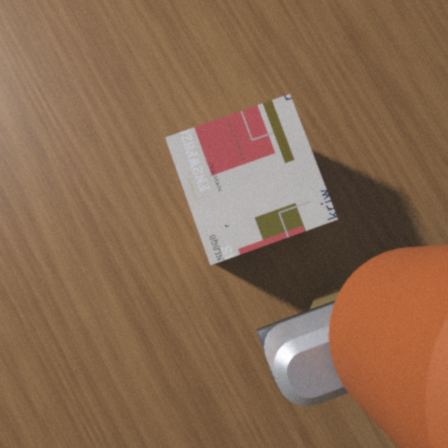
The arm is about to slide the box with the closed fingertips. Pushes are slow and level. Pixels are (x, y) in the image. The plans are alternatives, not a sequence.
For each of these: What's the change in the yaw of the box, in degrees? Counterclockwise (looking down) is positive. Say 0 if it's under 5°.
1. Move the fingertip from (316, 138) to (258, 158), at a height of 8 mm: 25
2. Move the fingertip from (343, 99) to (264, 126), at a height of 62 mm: 16
